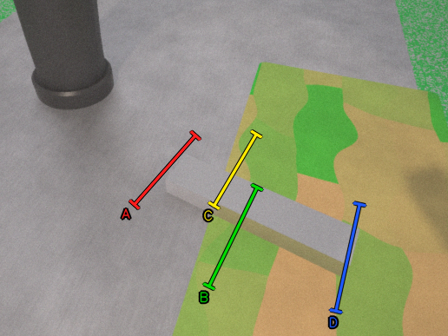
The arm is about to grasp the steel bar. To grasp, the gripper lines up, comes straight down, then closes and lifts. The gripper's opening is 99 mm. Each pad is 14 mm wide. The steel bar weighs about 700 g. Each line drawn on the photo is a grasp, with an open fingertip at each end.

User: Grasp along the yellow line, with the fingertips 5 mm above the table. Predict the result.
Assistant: A finger hits the steel bar on the way in.
